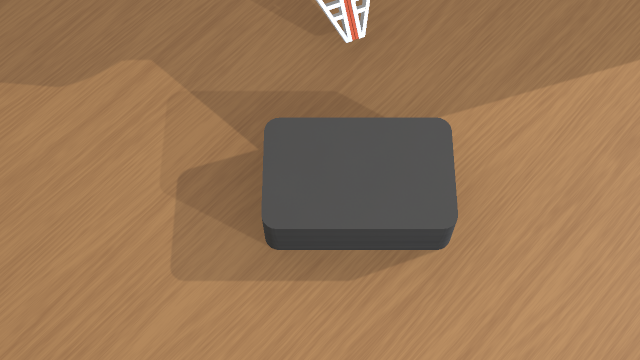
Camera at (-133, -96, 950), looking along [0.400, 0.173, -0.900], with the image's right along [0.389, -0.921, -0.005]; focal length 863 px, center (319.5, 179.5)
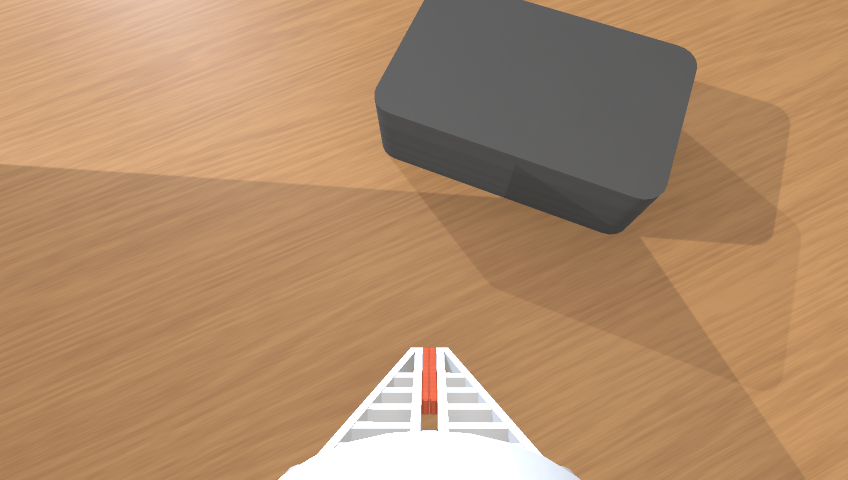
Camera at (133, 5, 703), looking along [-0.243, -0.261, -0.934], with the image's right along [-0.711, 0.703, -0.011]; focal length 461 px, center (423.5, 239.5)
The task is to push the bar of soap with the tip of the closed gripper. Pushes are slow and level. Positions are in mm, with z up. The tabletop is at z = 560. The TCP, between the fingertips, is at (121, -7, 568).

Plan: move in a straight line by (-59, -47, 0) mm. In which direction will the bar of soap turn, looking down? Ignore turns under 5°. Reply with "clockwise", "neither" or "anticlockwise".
clockwise

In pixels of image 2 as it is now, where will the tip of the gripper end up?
(454, 132)

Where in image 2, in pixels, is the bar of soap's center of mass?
(528, 104)
